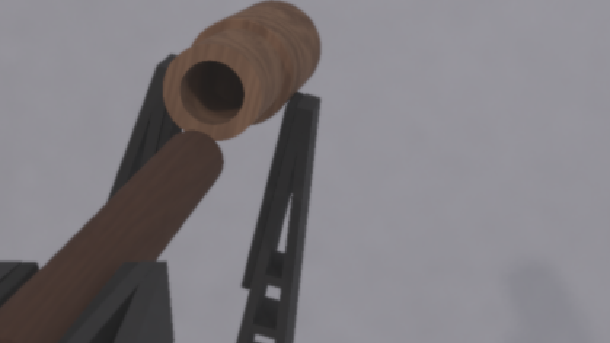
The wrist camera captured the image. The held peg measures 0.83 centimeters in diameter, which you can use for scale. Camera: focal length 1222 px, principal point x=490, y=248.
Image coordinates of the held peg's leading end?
x=193, y=159

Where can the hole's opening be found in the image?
x=212, y=92

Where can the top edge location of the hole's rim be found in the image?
x=210, y=60

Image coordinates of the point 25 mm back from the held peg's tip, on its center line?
x=146, y=213

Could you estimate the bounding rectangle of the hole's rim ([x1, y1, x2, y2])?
[179, 60, 244, 124]

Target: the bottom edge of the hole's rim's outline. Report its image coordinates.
x=214, y=124

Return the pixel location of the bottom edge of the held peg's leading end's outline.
x=196, y=188

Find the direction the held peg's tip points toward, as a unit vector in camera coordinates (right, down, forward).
[-0.01, -0.33, 0.95]

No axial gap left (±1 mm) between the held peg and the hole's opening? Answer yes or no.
no

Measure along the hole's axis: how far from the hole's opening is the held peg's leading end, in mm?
4.4 mm

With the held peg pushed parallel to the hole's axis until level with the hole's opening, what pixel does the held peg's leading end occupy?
x=200, y=153

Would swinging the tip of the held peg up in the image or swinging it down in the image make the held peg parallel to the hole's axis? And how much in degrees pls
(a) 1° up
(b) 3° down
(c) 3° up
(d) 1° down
b

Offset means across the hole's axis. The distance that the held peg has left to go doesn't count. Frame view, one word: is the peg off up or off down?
down

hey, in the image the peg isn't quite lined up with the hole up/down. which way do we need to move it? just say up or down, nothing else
up
